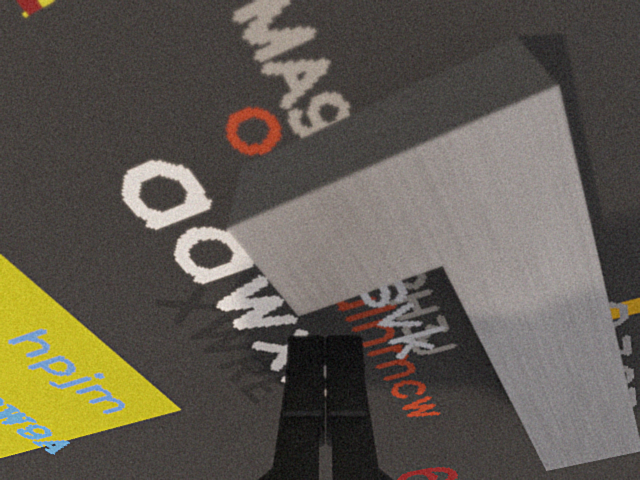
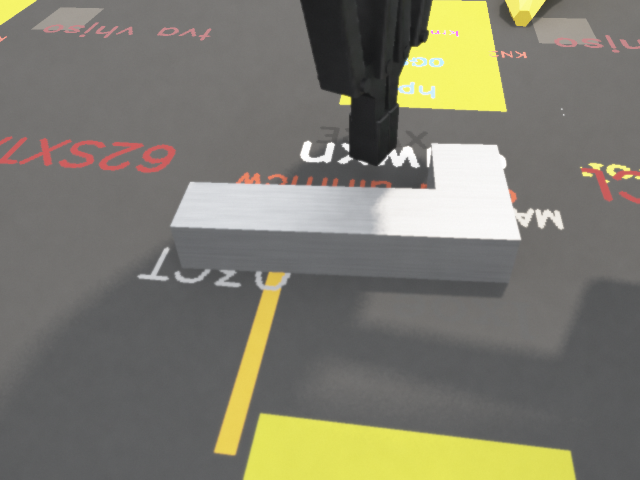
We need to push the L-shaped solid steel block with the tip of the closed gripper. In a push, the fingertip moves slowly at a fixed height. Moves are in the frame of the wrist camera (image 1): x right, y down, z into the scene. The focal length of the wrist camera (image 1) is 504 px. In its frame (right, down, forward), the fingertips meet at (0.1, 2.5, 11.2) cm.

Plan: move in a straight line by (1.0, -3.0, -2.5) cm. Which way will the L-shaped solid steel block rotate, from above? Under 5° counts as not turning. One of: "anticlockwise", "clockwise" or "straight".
clockwise
